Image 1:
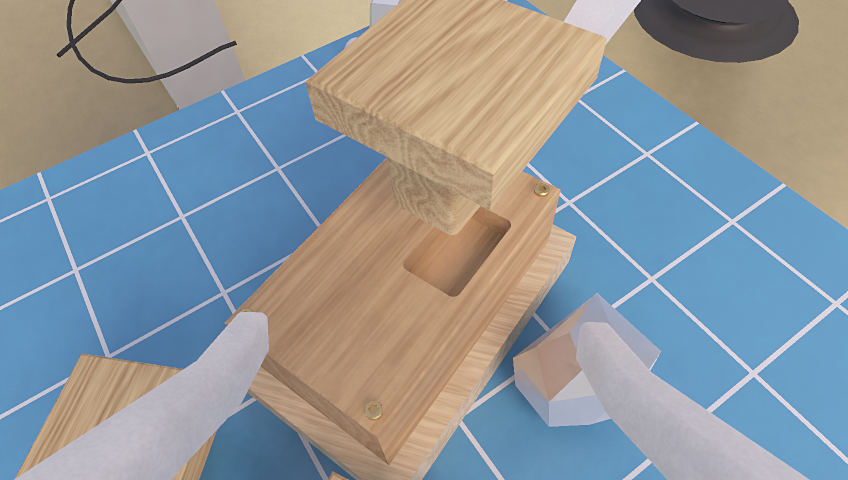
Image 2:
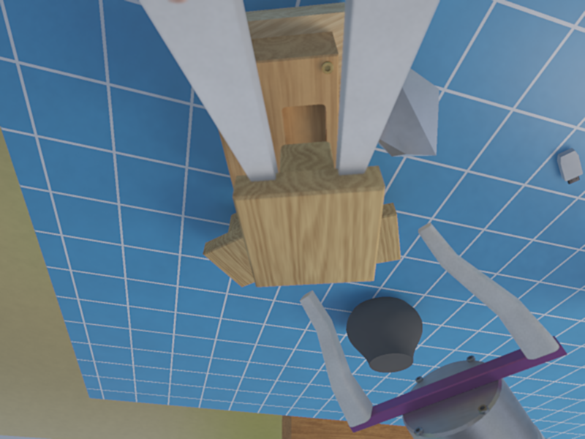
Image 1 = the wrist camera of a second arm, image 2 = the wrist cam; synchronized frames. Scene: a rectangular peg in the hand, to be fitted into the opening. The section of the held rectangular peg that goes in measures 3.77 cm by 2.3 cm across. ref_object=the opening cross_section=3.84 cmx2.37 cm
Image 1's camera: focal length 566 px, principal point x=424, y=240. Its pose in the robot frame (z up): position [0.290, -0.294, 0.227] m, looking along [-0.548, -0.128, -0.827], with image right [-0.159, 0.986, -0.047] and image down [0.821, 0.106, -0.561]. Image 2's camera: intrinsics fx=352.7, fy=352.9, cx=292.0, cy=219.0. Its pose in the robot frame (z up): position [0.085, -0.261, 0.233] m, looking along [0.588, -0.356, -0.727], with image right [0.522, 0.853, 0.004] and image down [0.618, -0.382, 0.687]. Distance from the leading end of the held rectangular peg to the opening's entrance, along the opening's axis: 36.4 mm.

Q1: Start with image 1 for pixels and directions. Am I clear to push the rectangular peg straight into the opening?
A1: Yes. It's lined up and straight, so guide it straight in.
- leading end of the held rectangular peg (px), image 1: x=457, y=178
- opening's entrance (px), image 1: x=457, y=244
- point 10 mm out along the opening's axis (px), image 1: x=458, y=228
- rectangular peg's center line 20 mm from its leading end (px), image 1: x=457, y=131
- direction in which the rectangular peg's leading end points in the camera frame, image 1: [0.05, 0.56, 0.83]
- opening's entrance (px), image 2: x=305, y=137
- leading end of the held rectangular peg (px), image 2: x=307, y=176
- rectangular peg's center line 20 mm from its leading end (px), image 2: x=309, y=203
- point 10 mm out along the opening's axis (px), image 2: x=306, y=147
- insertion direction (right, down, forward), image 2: [0.00, -0.69, 0.73]
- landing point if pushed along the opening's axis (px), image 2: x=305, y=138
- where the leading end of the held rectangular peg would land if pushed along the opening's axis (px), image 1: x=457, y=244
